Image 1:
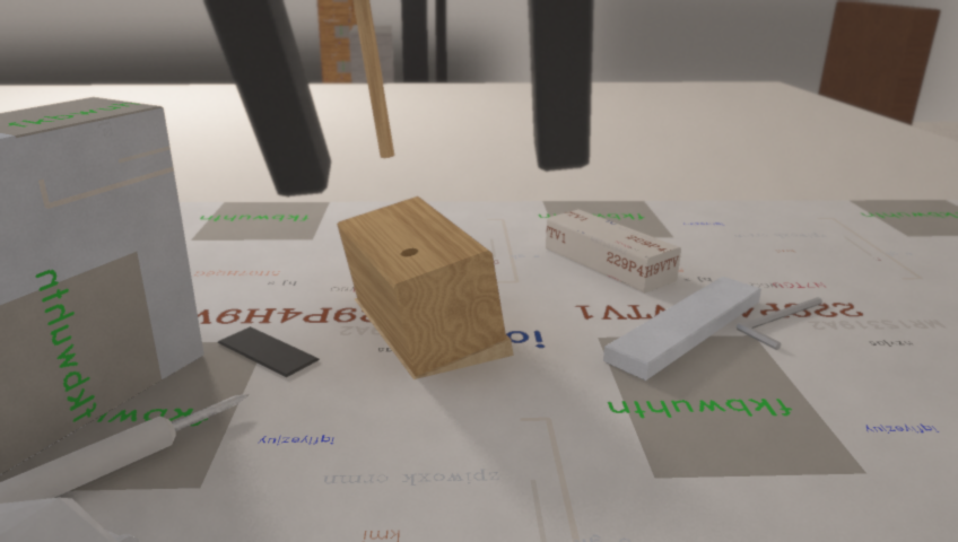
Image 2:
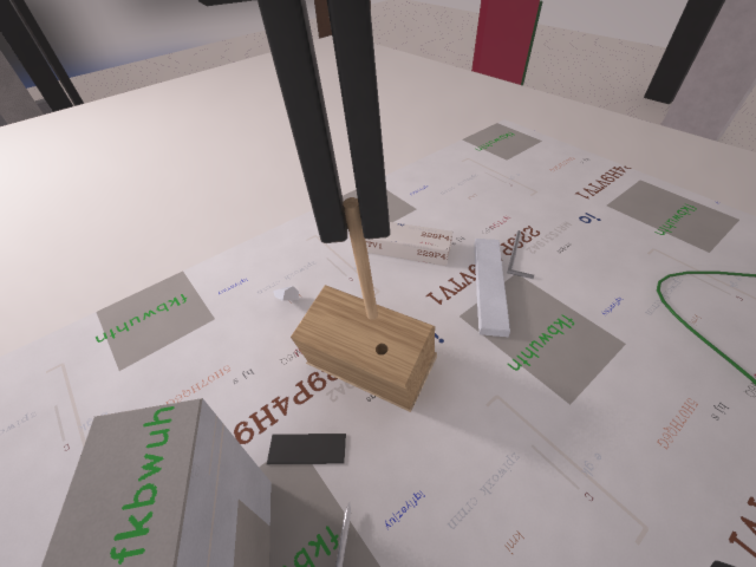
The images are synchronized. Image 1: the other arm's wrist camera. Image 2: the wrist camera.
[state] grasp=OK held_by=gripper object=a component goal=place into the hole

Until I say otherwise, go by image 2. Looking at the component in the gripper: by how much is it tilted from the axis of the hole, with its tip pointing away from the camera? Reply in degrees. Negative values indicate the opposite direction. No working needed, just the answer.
-2
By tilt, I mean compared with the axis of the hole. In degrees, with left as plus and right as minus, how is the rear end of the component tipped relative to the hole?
-2°
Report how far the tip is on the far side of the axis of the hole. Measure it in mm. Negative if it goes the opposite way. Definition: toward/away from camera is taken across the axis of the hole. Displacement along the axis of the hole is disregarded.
0
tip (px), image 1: (387, 155)
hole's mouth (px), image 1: (409, 252)
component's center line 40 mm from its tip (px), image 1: (367, 38)
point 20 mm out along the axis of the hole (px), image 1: (398, 203)
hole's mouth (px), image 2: (381, 349)
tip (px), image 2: (372, 314)
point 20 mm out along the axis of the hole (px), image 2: (377, 332)
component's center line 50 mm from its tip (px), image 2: (358, 239)
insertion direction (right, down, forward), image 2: [0.11, 0.55, 0.83]
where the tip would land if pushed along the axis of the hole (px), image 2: (381, 349)
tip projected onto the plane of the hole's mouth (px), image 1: (409, 252)
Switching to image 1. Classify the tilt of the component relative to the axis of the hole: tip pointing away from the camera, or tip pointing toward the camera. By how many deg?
toward, 1°
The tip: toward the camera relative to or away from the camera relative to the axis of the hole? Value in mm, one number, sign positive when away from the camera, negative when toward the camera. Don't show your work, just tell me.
0
